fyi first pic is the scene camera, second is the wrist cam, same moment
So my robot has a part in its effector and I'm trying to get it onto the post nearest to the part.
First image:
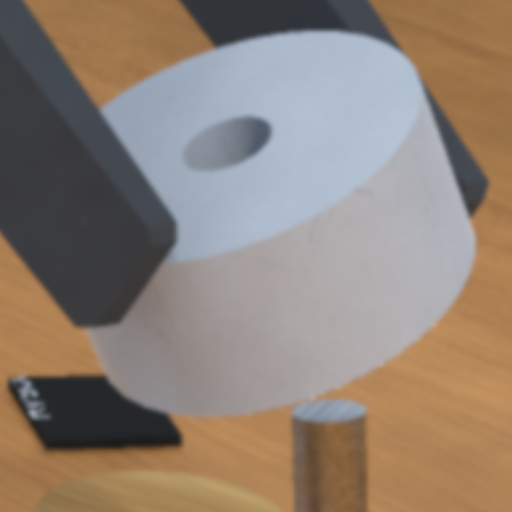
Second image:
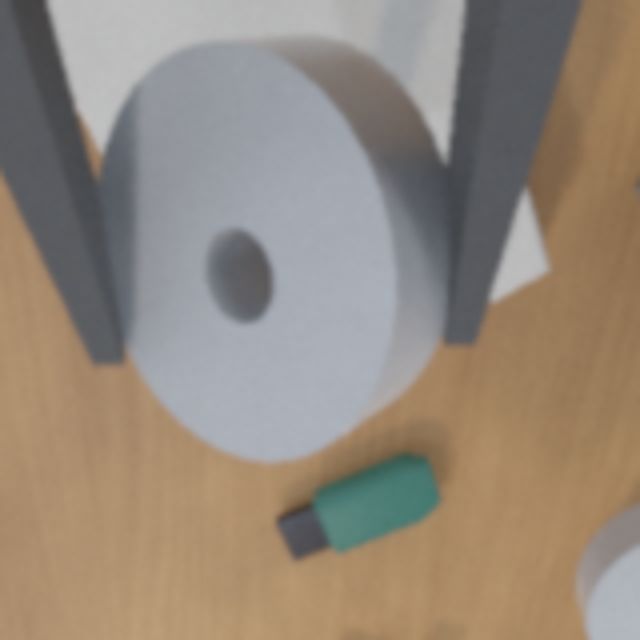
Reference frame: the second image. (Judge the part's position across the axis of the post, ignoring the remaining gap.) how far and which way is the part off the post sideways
3 mm left

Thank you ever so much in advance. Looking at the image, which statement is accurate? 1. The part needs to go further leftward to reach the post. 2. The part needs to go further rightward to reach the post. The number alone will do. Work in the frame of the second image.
2

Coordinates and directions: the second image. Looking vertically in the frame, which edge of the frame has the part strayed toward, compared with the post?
The top edge

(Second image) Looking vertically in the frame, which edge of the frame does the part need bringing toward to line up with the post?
The bottom edge

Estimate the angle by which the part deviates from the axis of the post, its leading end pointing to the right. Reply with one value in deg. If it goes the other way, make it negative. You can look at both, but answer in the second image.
+24

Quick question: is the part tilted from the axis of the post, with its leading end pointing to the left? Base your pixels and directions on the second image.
No

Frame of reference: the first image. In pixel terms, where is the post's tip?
(328, 410)

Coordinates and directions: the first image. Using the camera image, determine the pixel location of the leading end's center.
(286, 294)

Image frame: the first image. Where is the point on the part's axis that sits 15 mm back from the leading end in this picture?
(240, 178)

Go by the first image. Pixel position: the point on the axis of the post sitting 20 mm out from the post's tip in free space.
(324, 229)

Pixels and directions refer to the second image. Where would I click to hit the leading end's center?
(314, 248)

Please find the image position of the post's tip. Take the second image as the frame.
(341, 255)

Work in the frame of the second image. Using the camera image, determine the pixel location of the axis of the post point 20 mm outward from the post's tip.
(334, 286)

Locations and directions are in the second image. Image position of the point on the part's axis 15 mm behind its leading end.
(257, 270)

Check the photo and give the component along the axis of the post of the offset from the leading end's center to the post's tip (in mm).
13 mm

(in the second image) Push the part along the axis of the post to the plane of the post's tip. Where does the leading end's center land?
(320, 230)

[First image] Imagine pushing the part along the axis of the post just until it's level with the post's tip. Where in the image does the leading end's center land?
(289, 411)

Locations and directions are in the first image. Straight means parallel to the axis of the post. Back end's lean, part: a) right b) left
b
